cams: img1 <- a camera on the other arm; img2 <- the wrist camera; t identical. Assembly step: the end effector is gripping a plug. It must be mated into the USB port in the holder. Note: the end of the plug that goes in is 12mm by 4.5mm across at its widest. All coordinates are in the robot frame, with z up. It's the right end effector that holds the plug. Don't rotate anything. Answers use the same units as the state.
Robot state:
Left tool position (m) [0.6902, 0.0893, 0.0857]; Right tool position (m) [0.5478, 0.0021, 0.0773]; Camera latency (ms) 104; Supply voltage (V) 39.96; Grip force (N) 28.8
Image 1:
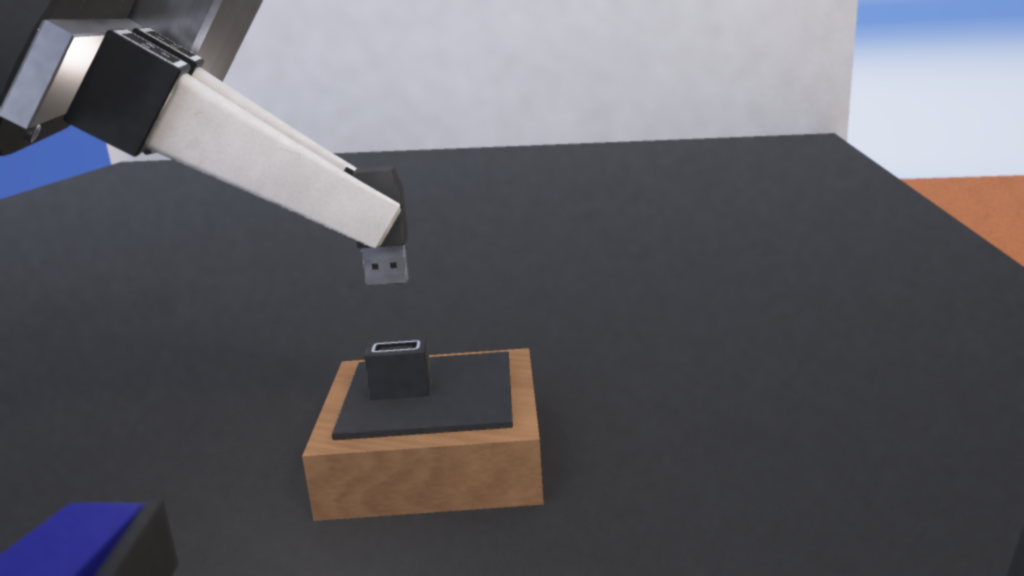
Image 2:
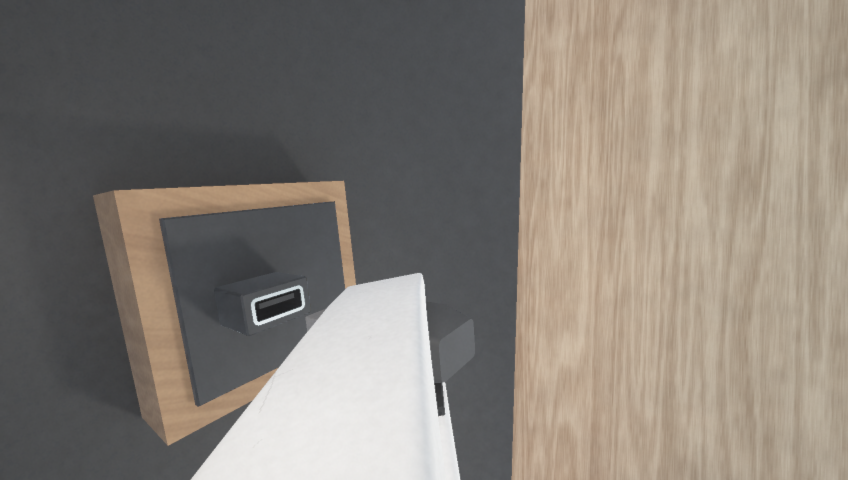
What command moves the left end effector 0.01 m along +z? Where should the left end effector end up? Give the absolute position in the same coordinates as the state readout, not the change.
[0.6902, 0.0893, 0.0957]
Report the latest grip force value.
28.8 N
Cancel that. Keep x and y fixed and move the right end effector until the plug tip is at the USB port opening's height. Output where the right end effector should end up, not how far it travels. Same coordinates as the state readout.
[0.5478, 0.0021, 0.0567]
